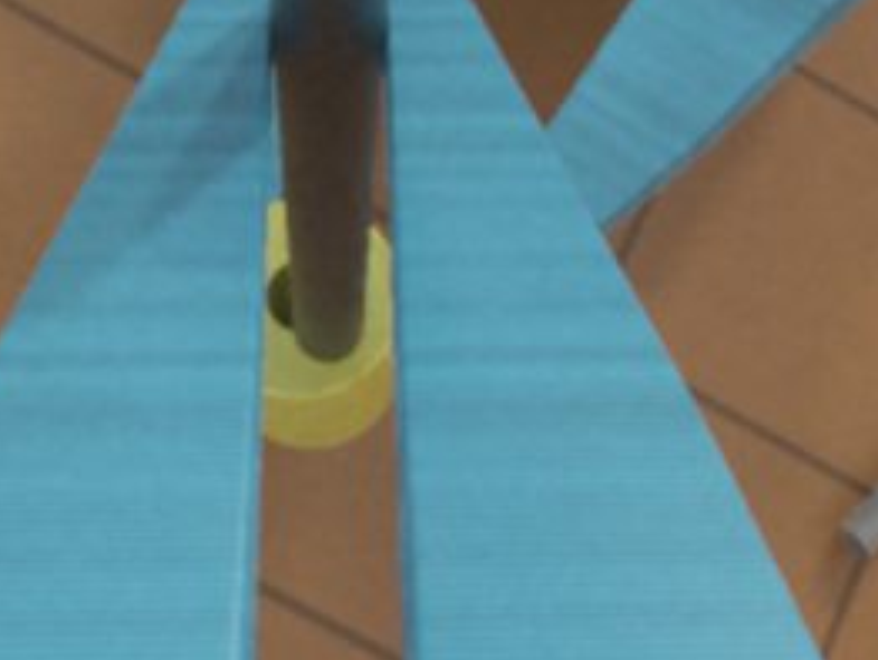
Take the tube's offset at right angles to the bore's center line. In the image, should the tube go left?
Yes

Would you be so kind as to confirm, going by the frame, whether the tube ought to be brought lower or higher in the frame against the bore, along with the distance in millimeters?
Higher, 3.2 mm

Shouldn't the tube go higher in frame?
Yes

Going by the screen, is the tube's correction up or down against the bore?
The correction is up on the screen.

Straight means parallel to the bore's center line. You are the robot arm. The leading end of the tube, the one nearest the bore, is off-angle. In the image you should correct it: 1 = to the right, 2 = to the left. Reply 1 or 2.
1
